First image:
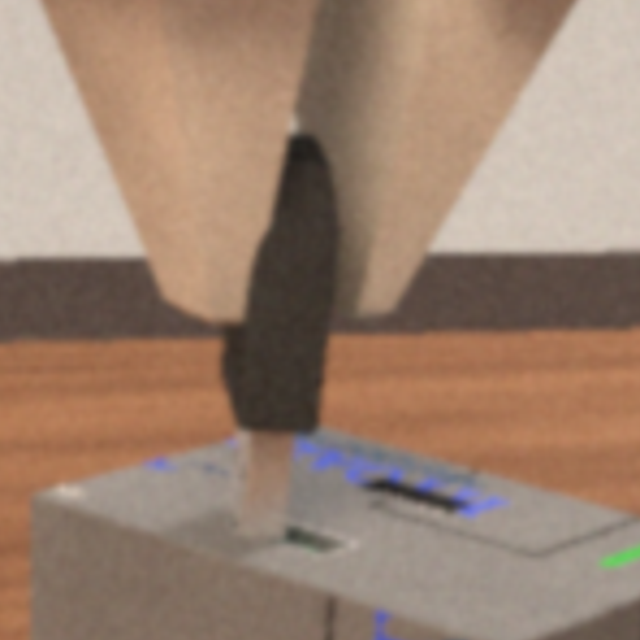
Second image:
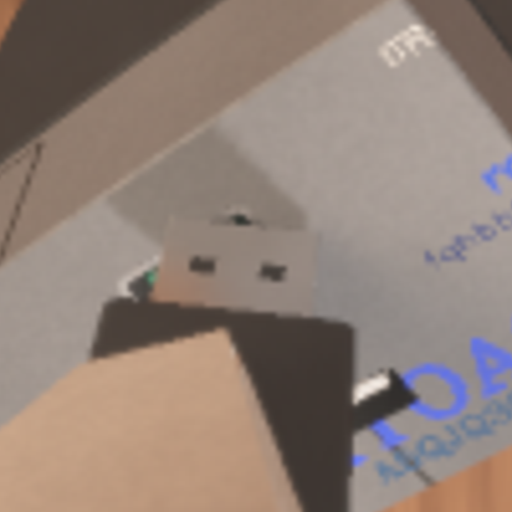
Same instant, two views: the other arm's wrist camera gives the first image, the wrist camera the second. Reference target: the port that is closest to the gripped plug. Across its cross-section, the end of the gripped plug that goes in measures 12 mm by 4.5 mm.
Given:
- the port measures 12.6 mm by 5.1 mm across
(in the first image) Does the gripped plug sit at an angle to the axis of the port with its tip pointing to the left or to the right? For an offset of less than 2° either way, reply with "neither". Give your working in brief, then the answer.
Tip at (256, 519)
30 mm back along its center line: (284, 226)
If it were straight, that would be at (270, 222)
The difference has a component of 14.5 px to the right
At about 10.23 px/mm, that's 14.5 / 10.23 = 1.4 mm
Its tail end leans asin(1.4 / 30) = 3° that way, so its tip points to the left
=> left

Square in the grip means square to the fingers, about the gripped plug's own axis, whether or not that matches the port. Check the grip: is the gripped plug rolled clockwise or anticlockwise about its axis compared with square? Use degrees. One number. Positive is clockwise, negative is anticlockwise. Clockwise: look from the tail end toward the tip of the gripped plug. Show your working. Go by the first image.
Across its tip, its midline runs from (235, 518) to (278, 520)
Square in the fingers, that would run from (237, 521) to (275, 517)
So it's rolled about 23° clockwise
=> 23

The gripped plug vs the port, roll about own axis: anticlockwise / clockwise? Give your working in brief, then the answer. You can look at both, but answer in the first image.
Across its tip, its midline runs from (235, 518) to (278, 520)
Matched to the port, that would run from (242, 523) to (271, 515)
So it's rolled about 43° clockwise
=> clockwise

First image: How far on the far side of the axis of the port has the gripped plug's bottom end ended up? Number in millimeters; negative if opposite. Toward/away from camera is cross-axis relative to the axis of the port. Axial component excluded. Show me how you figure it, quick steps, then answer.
The first image: tip at (256, 519), port at (290, 534)
The second image: tip at (243, 245), port at (200, 269)
Let g be the gap along the axis, d the offset away from the first image's camera, and s the offset to the right in the first image
s ≈ -3.6 mm
In the first image it looks 1.4 mm out along the axis: 0.95 g + 0.31 d = 1.4
In the second image it looks 3.1 mm across the axis (right is positive): 1.0 d - 0.07 s = 3.1
Solving: g = 0.5 mm, d = 2.8 mm
=> 2.8

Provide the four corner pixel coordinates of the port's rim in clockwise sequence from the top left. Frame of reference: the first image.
(228, 524), (260, 515), (354, 544), (322, 555)

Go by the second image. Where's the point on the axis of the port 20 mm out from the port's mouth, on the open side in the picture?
(178, 444)

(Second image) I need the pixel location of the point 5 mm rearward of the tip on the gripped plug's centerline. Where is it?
(236, 285)

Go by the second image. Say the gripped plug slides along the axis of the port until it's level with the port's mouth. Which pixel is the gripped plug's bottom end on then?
(243, 241)

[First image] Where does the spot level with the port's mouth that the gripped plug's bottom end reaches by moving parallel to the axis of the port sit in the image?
(256, 524)
